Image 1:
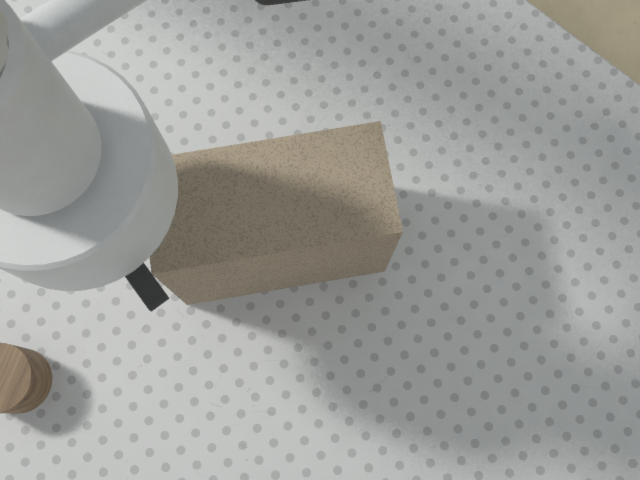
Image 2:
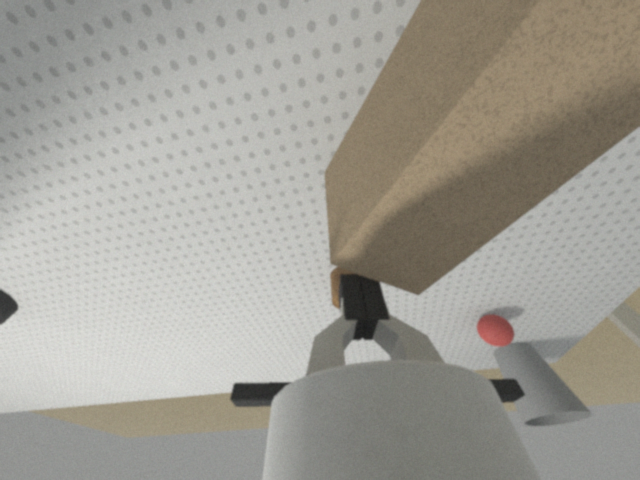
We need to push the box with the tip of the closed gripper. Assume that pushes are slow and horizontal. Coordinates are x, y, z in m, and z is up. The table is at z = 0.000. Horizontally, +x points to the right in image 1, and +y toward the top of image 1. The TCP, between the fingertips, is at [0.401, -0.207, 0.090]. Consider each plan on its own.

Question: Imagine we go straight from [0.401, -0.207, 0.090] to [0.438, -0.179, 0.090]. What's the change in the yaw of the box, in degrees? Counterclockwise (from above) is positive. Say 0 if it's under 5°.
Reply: -17

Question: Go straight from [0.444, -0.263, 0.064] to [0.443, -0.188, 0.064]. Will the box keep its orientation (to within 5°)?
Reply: No.

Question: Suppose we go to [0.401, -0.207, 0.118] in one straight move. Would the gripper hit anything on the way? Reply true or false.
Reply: false

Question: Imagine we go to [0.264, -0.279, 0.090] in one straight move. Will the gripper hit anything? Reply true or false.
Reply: false

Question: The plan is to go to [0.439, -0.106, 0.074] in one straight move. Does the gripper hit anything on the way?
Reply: Yes.

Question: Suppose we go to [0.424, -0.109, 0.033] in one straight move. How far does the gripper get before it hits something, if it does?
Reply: About 0.006 m
